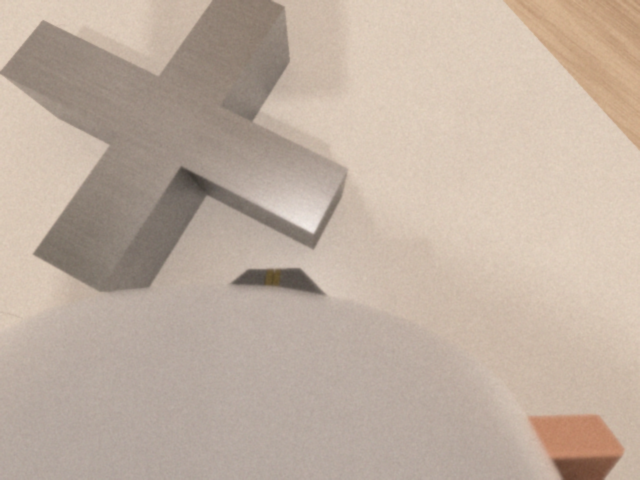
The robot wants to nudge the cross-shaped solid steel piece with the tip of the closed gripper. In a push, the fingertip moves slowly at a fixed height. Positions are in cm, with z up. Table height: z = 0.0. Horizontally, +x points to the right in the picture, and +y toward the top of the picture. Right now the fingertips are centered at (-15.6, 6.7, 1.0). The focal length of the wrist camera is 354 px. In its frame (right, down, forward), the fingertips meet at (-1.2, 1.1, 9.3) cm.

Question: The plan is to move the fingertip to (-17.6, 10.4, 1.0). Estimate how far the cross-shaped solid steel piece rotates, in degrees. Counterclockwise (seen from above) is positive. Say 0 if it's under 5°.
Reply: 9

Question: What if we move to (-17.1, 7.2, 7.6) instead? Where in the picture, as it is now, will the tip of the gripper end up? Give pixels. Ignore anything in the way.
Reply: (10, 156)

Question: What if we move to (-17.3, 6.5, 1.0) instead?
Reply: (207, 290)

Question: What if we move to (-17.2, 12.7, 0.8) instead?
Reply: (226, 85)

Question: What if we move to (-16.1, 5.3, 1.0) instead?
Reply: (252, 340)

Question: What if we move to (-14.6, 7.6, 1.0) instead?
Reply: (311, 251)
